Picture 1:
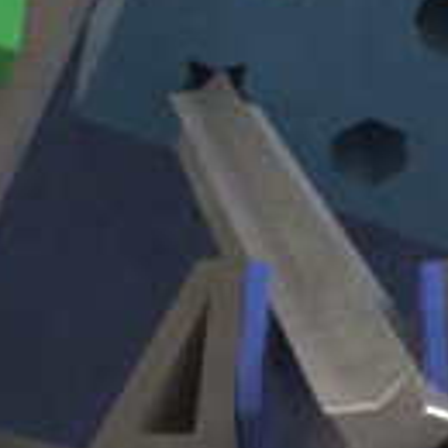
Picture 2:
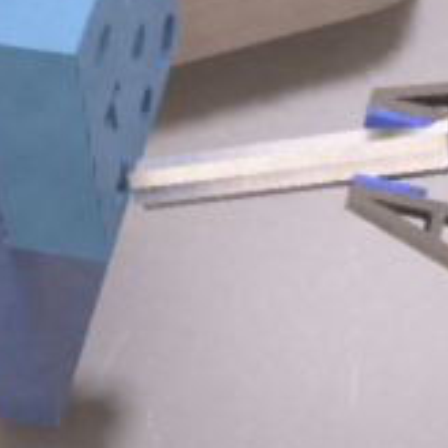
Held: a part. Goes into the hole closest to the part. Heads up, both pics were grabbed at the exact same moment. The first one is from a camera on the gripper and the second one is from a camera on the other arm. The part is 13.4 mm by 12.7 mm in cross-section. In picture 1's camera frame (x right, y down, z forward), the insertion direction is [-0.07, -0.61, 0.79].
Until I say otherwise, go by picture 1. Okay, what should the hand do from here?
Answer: Swing the part's rear end 11° left and 16° away from the camera, pivoting on its tip. Twist it 28° clockwise, as seen from its rear end. Move the part 1 mm toward the camera. Then push it straight in.

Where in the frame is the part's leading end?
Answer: (210, 113)

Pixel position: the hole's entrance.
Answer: (213, 93)

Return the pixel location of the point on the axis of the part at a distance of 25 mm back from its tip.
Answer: (246, 178)

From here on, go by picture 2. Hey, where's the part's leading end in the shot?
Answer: (137, 186)

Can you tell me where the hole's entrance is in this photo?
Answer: (122, 182)

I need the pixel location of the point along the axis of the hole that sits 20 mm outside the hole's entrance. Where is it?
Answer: (197, 193)

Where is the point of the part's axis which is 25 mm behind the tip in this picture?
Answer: (226, 175)

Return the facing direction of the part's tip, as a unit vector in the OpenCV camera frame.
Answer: [-0.93, 0.12, 0.34]

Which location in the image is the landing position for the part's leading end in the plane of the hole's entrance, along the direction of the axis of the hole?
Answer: (122, 184)

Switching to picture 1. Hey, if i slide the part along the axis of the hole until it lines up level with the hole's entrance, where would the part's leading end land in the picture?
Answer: (210, 98)

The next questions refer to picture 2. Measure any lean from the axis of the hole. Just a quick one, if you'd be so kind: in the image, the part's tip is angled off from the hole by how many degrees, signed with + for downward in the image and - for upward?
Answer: +14°

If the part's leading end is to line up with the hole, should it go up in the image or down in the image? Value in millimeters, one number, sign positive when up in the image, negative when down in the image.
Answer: 1
